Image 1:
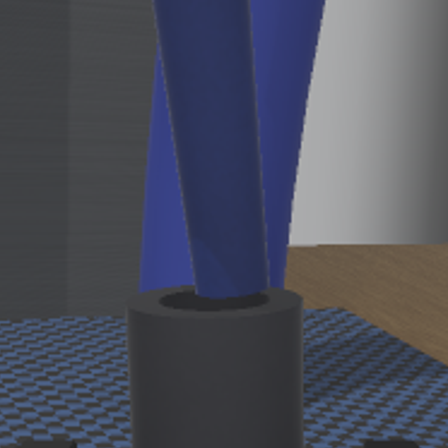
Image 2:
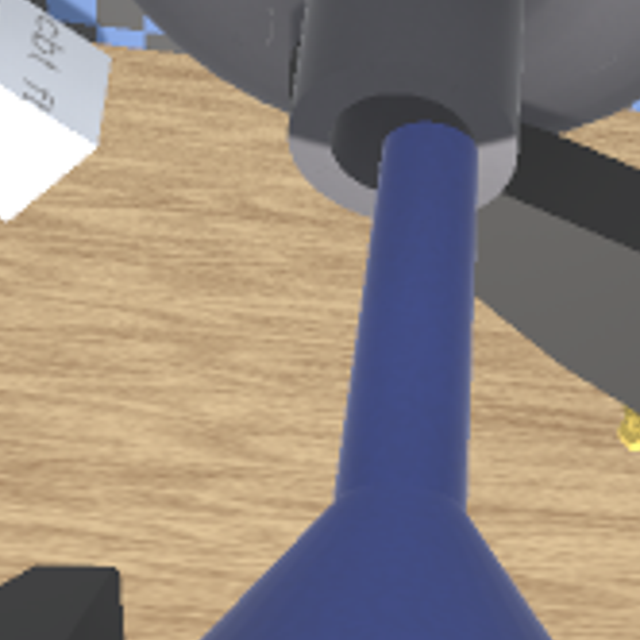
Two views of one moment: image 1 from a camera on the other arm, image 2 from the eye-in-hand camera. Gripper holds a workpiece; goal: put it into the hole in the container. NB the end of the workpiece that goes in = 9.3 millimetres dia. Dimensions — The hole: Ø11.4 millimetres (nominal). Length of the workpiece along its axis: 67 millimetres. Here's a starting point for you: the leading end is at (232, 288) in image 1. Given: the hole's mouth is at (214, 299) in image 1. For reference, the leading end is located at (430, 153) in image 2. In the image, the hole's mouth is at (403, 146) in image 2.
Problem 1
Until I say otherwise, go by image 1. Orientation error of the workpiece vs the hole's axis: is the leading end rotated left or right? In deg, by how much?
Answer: 5 degrees right

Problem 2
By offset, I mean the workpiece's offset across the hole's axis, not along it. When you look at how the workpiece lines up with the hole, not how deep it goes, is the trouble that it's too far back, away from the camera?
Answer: No

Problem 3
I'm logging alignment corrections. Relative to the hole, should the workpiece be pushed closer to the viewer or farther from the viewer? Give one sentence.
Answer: It should be pushed farther from the viewer.

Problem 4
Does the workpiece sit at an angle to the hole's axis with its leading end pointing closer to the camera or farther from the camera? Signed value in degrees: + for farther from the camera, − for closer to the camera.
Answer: +2

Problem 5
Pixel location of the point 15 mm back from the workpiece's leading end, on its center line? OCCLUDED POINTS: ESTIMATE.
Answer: (216, 137)

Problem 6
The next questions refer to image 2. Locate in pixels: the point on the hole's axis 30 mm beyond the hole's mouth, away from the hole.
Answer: (372, 464)

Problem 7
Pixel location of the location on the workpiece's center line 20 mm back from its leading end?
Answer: (411, 372)

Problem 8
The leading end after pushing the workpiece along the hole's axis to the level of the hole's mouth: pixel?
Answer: (431, 140)

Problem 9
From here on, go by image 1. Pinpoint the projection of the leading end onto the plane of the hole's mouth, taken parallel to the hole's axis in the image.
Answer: (233, 302)
